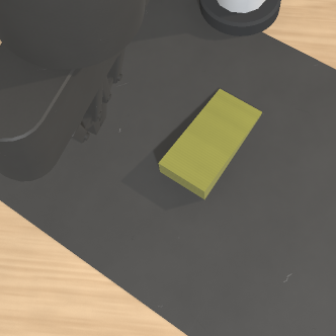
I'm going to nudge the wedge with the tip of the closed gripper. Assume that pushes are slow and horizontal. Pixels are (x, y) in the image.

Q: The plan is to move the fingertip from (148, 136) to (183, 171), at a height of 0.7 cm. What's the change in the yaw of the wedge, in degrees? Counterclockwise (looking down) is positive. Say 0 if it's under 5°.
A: 31
